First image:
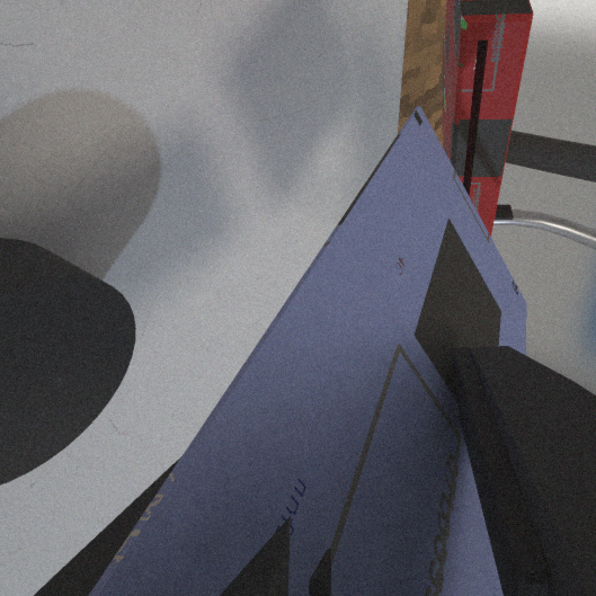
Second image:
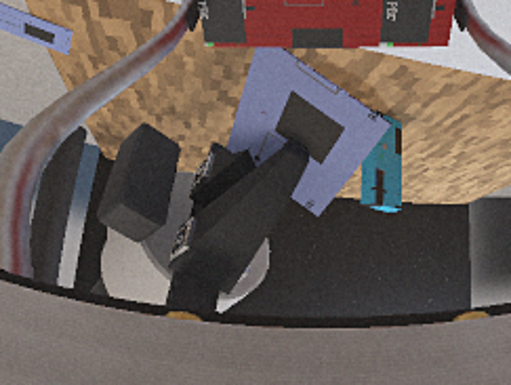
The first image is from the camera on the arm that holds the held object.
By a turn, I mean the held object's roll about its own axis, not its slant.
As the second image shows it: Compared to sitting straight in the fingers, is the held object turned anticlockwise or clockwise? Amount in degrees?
25.9° clockwise
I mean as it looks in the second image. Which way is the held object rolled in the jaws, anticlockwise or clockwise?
Clockwise
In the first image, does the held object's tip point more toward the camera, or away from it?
Away
